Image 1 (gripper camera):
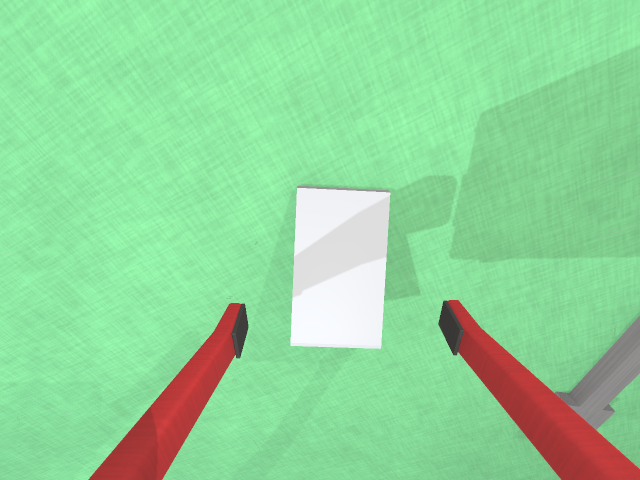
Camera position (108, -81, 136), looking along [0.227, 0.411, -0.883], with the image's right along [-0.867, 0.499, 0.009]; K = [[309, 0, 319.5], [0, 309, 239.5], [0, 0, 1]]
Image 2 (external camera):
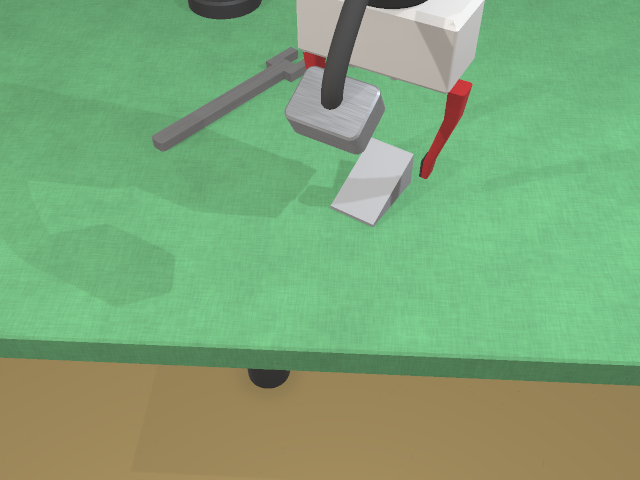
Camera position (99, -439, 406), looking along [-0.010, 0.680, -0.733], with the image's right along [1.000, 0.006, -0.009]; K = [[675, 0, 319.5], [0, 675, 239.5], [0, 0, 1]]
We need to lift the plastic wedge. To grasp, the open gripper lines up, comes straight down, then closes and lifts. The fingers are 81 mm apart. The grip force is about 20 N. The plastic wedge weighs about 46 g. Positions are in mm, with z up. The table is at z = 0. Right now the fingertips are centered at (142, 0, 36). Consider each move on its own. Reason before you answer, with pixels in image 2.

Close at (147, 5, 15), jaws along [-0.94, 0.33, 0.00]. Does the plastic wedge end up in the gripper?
Open fingertips: (337, 162) and (426, 182)
Their height above the table: 15 mm
Way in: clear.
The fingers overlap it by 16 mm from their tips.
Width at the pads: 45 mm
Once gripped, the pads press on it about 15° from head-on.
Weight: about 46 g
Center of mass: (377, 179), 8 mm horizontally from the middle of where it's gripped
The pads can hold that.
Answer: Yes

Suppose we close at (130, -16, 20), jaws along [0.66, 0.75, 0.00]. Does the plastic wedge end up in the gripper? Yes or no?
Open fingertips: (331, 209) and (392, 160)
Their height above the table: 20 mm
Way in: a finger hits the plastic wedge at (388, 145).
Answer: No

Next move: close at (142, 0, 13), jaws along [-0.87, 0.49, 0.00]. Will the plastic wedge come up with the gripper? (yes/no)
Open fingertips: (335, 162) and (419, 192)
Their height above the table: 13 mm
Way in: clear.
The fingers overlap it by 13 mm from their tips.
Width at the pads: 42 mm
Once gripped, the pads press on it head-on.
Weight: about 46 g
Center of mass: (377, 179), 1 mm horizontally from the middle of where it's gripped
The pads can hold that.
Answer: yes

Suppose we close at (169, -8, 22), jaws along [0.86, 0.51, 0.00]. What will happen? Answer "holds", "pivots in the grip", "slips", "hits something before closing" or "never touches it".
Open fingertips: (369, 191) and (447, 159)
Their height above the table: 22 mm
Way in: clear.
The fingers overlap it by 6 mm from their tips.
They meet a corner or a slope.
That's too steep for friction to hold.
Answer: slips
